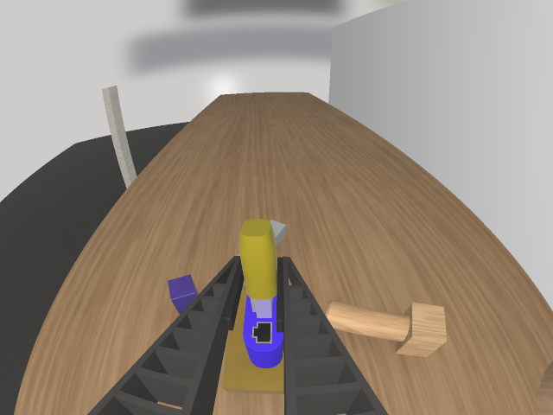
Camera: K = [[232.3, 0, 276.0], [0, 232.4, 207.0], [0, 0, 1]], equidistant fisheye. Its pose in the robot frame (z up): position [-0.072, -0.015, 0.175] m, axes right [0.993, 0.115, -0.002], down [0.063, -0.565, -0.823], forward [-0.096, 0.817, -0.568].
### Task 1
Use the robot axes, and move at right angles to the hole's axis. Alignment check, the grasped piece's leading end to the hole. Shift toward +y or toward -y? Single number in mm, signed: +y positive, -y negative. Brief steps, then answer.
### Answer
Move to the right ≈ -1.7 mm, along [0.97, 0.23, 0.00]
Move further from the camera ≈ 0.7 mm, along [-0.23, 0.97, 0.00]
y: -1.7 × 0.23 + 0.7 × 0.97 = 0.3 mm
So: +0.3
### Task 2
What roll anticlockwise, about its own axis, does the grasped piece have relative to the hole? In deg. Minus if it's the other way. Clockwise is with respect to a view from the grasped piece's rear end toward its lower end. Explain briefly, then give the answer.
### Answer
Across its lower end, its midline runs from (255, 308) to (274, 308)
Matched to the hole, that would run from (255, 308) to (274, 308)
So it's rolled about 0°
So: 0
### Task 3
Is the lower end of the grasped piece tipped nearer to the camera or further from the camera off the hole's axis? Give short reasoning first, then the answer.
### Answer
If it were straight, the grasped piece would be seen about 31° from end-on
It's seen about 36° from end-on
Its rear end leans 36 - 31 = 5° further from the camera, so its lower end points nearer to the camera
So: Nearer
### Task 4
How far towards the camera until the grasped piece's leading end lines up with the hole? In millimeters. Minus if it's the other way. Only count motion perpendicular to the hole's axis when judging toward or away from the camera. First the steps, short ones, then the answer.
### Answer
Lower end at (265, 308), hole at (264, 332)
Gap along the axis ≈ 28.7 mm
Pushed straight in, it lands at (267, 333)
Its miss has a component of 1.1 px nearer to the camera
Scale that way ≈ 1.55 px/mm
Offset = 1.1 / 1.55 = 0.7 mm
So: -0.7
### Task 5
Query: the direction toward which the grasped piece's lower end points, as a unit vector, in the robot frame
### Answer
[0.04, -0.09, -0.99]
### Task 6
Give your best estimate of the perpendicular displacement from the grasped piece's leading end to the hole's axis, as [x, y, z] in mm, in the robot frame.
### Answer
[-1.8, 0.3, 0.0]
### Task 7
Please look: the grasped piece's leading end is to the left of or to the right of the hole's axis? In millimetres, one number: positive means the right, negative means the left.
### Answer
+1.7
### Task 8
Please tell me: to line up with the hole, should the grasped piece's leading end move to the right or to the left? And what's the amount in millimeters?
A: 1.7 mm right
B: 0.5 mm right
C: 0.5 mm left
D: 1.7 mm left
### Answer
D
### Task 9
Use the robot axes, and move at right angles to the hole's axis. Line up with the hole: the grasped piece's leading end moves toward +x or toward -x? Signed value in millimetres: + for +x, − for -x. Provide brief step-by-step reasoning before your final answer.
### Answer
Move to the right ≈ -1.7 mm, along [0.97, 0.23, 0.00]
Move further from the camera ≈ 0.7 mm, along [-0.23, 0.97, 0.00]
x: -1.7 × 0.97 + 0.7 × -0.23 = -1.8 mm
So: -1.8
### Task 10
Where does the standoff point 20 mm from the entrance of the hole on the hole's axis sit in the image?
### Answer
(262, 316)
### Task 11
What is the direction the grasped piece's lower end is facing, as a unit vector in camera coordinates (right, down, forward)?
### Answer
[0.04, 0.87, 0.48]
